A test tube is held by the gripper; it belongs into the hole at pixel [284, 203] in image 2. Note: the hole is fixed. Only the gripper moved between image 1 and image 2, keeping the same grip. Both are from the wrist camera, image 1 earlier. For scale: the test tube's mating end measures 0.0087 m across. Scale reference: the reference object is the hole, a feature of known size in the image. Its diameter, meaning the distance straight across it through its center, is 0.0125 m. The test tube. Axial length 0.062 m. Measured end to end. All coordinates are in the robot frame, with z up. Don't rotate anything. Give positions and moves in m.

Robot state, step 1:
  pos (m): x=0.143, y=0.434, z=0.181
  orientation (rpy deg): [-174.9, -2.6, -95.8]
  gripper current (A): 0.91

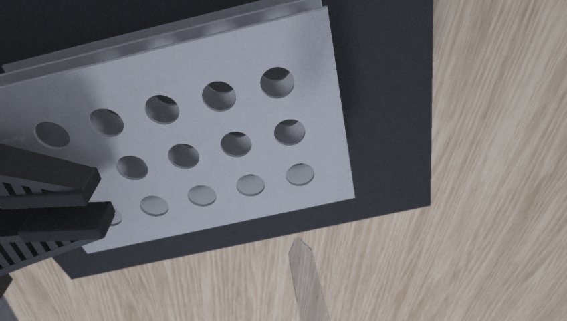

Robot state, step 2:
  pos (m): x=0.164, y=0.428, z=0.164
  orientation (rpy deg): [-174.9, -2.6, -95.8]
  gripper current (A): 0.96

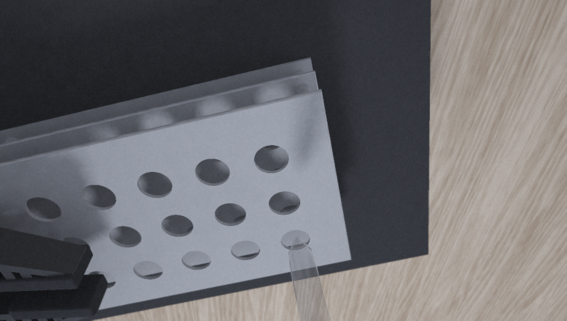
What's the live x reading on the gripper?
0.164

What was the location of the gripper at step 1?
x=0.143, y=0.434, z=0.181

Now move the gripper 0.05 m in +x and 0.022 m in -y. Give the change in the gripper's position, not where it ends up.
x=0.050, y=-0.022, z=0.000
